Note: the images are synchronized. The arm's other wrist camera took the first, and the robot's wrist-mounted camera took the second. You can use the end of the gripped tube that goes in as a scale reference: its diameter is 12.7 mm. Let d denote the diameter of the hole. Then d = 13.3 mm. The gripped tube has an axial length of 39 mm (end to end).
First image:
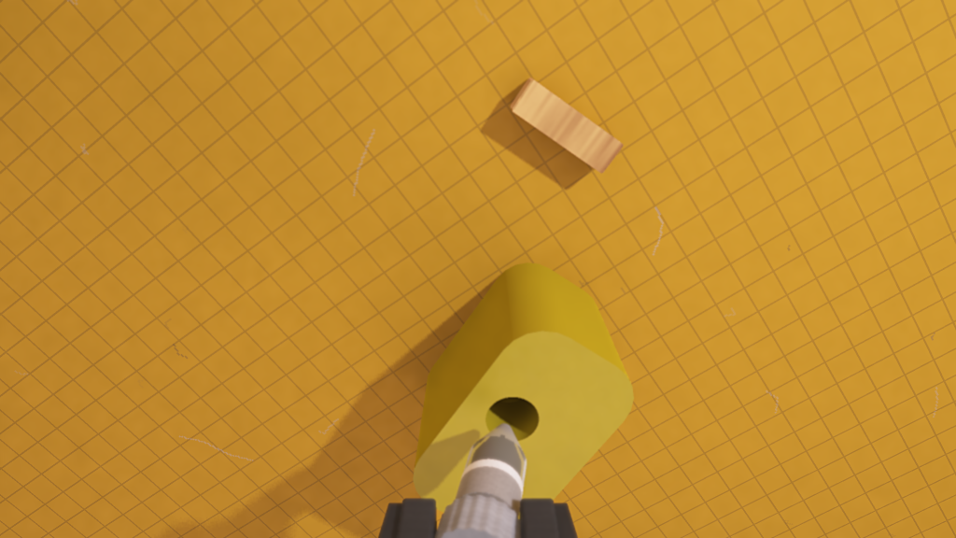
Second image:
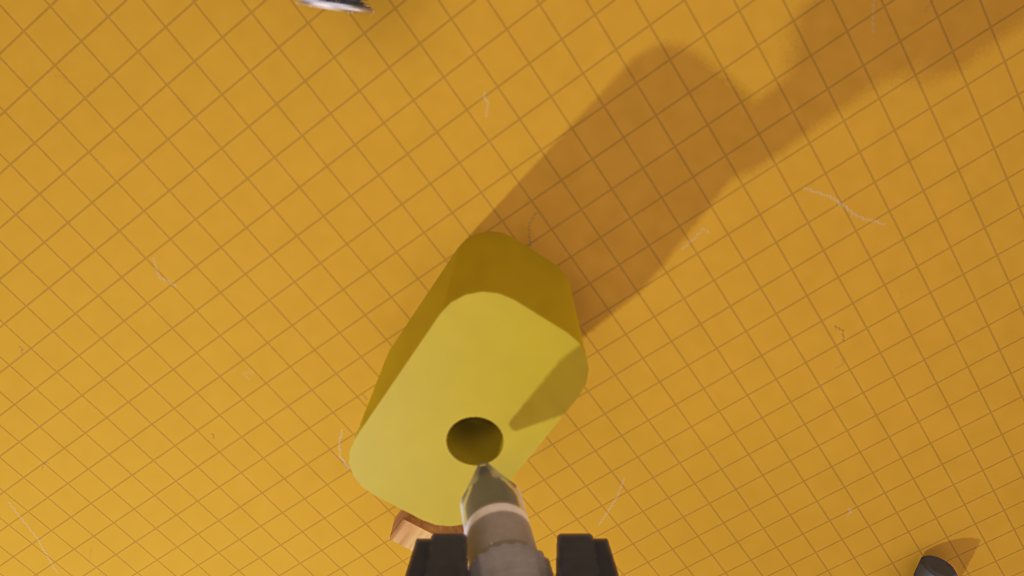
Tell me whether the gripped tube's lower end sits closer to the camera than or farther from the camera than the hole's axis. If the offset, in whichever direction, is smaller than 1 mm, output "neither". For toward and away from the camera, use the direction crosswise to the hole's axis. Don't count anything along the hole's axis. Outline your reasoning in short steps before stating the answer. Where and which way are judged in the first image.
The first image: tip at (504, 429), hole at (512, 419)
The second image: tip at (483, 468), hole at (475, 441)
Let g be the gap along the axis, d the offset away from the first image's camera, and s the offset to the right in the first image
s ≈ -2.1 mm
In the first image it looks 2.1 mm out along the axis: 0.58 g + 0.81 d + 0.01 s = 2.1
In the second image it looks 5.6 mm out along the axis: 0.57 g - 0.81 d + 0.15 s = 5.6
Solving: g = 7.0 mm, d = -2.4 mm
Final answer: Closer
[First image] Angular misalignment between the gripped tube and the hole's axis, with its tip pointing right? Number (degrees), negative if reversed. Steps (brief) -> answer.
Tip at (504, 429)
30 mm back along its center line: (483, 523)
If it were straight, that would be at (511, 526)
The difference has a component of 27.7 px left
At about 5.27 px/mm, that's 27.7 / 5.27 = 5.3 mm
Its rear end leans asin(5.3 / 30) = 10° that way, so its tip points right
Final answer: 10
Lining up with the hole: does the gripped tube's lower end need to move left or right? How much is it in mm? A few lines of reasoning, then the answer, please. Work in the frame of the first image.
Tip at (504, 429), hole at (512, 419)
Gap along the axis ≈ 6.9 mm
Pushed straight in, it lands at (503, 412)
Its miss has a component of 8.3 px left
Scale that way ≈ 4.05 px/mm
Offset = 8.3 / 4.05 = 2.0 mm
Final answer: Right, 2.0 mm
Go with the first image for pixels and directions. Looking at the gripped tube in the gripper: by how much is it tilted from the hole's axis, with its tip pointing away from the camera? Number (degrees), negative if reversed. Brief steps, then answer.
Tip at (504, 429)
30 mm back along its center line: (483, 523)
If it were straight, that would be at (511, 526)
The difference has a component of 2.7 px closer to the camera
At about 4.1 px/mm, that's 2.7 / 4.1 = 0.7 mm
Its rear end leans asin(0.7 / 30) = 1° that way, so its tip points farther from the camera
Final answer: 1
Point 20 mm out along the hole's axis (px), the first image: (517, 474)
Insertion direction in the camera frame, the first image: [0.00, -0.36, 0.93]
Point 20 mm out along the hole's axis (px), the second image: (469, 499)
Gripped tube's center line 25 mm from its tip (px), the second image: (502, 551)
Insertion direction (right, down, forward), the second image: [0.00, -0.36, 0.93]
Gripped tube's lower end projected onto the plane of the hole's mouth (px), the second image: (484, 449)
